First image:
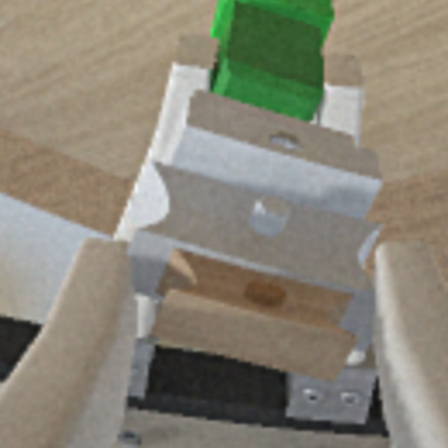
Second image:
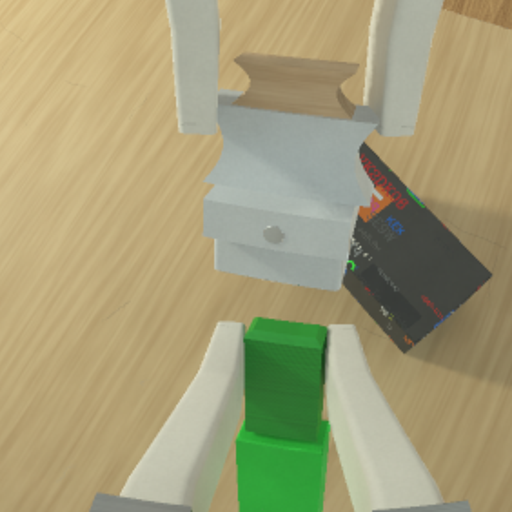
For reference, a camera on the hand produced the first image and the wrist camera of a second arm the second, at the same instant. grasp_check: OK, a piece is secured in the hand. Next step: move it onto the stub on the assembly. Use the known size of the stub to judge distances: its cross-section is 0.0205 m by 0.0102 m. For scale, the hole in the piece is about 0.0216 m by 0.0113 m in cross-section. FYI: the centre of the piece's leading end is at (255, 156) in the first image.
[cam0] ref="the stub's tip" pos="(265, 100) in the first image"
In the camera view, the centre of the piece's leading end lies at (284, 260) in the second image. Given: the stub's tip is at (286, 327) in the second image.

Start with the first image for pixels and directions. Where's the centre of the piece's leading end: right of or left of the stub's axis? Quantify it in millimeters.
Left, 1.0 mm

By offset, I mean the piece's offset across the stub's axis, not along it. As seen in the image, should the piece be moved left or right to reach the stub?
Right

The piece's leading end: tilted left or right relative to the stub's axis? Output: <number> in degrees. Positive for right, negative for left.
-2.1

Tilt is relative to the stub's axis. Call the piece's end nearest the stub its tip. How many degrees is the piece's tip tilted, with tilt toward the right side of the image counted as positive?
-2.1°

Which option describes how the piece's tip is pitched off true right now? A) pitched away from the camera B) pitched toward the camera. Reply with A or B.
B

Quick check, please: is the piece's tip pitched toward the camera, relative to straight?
Yes

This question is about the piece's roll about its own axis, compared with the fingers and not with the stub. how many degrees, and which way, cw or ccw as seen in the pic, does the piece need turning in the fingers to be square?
19.1° ccw
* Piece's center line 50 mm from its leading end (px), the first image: (254, 334)
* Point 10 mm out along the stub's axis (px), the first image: (264, 122)
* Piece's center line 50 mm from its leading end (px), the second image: (297, 66)
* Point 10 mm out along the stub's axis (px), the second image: (287, 297)
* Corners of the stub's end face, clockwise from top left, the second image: (258, 316), (319, 324), (315, 337), (252, 329)
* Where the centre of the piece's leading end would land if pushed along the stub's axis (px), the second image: (282, 330)
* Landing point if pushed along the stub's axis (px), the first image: (260, 107)
